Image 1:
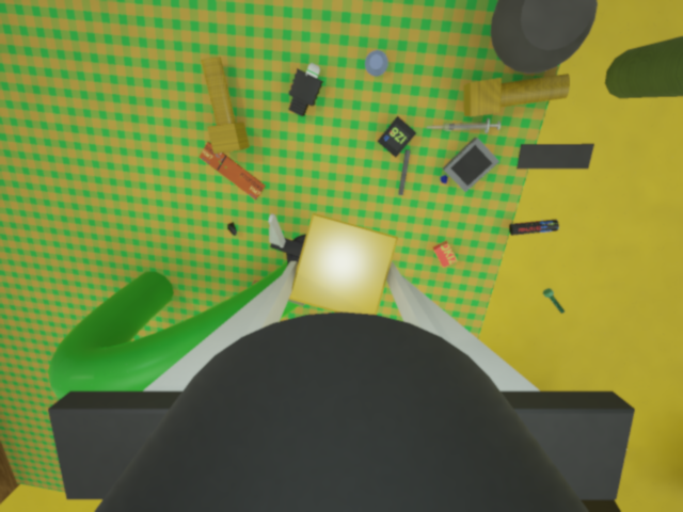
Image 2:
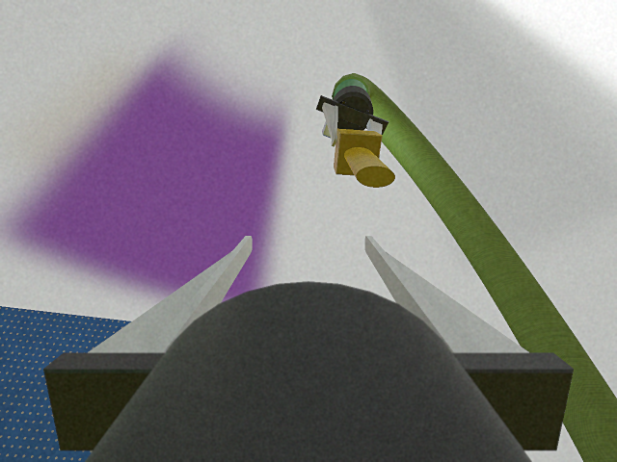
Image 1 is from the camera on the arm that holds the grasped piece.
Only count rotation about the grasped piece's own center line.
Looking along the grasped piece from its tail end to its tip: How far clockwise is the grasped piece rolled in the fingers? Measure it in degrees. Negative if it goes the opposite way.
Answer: 16
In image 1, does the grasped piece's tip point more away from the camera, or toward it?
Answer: away
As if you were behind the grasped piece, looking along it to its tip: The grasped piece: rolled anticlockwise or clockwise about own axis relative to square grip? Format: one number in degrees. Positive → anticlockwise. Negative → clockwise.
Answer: -16
